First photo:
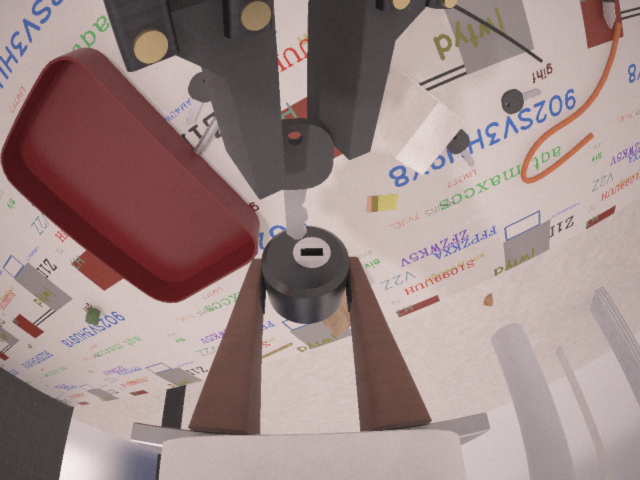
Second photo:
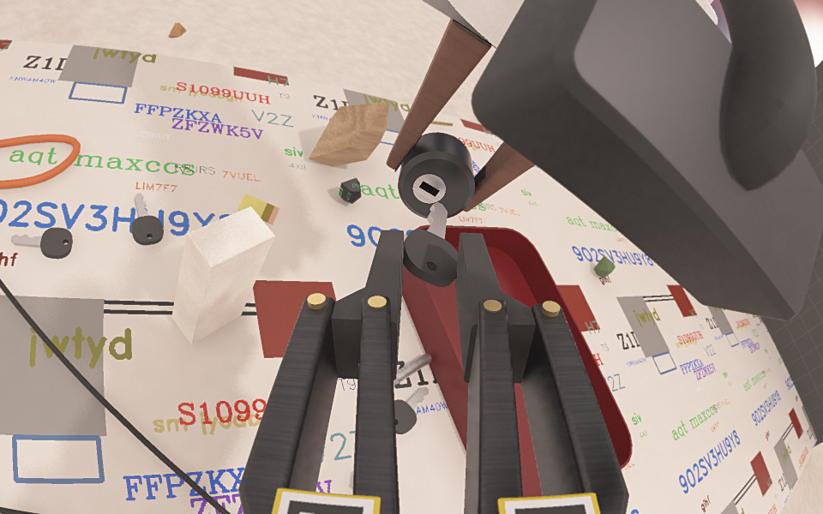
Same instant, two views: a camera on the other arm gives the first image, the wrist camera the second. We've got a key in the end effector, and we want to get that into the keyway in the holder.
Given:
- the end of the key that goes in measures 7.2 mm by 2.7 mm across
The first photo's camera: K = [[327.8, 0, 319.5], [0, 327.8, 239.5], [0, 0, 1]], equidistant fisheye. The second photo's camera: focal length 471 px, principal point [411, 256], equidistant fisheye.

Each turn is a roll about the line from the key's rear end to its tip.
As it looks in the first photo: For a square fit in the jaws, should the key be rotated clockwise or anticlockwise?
Anticlockwise

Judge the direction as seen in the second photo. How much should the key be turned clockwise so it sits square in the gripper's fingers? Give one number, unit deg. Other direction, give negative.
-26

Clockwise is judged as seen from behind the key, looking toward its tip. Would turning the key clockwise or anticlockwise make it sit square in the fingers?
Anticlockwise

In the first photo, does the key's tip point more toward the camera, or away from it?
Away

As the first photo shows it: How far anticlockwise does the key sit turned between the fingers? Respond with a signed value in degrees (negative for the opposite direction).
-26
